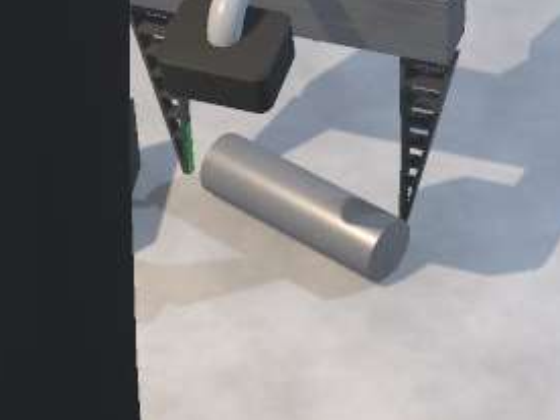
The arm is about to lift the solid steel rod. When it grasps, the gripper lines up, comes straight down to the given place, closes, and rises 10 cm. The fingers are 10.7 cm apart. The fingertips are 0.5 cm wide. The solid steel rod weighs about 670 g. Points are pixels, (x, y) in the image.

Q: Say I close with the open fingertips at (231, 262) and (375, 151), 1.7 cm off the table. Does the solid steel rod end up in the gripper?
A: Yes.
